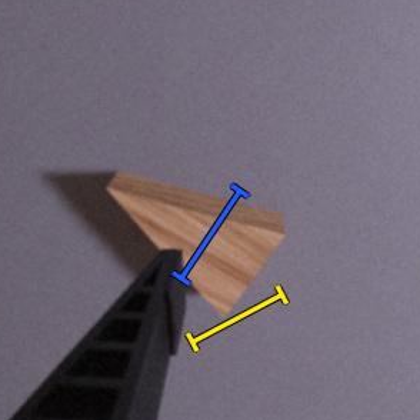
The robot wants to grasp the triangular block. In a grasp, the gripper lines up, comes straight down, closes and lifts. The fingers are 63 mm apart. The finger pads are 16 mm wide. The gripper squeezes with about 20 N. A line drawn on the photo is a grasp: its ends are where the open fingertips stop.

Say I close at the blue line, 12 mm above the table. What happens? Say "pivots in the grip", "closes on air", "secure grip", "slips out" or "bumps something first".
secure grip
